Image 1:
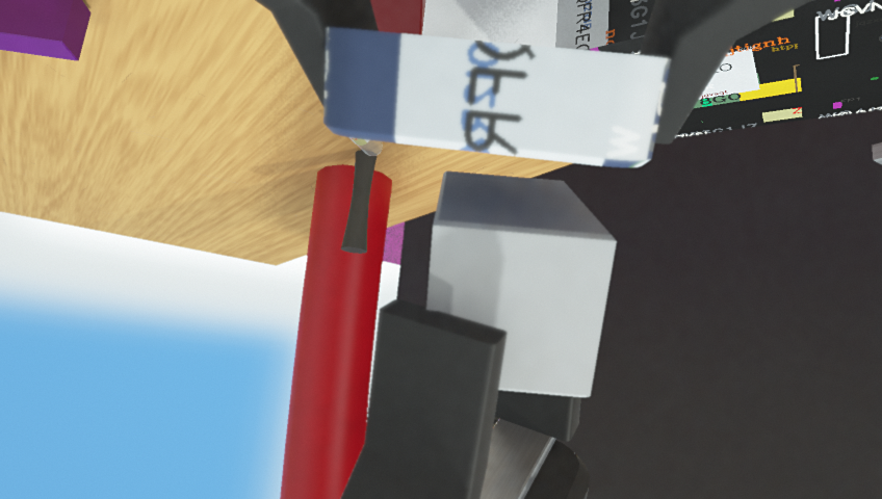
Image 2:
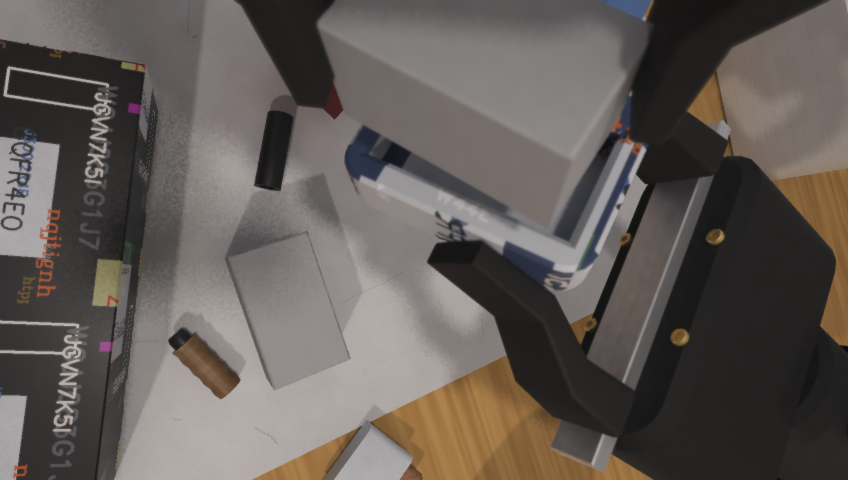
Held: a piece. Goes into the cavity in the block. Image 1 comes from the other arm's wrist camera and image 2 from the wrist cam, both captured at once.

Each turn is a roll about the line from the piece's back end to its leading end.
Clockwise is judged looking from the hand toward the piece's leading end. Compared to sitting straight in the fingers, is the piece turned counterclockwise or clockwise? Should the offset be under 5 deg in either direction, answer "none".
Clockwise

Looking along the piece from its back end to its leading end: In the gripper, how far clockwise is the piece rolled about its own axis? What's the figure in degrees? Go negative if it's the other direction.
24

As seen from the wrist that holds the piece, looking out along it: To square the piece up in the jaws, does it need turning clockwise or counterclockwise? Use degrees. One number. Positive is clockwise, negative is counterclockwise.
-24
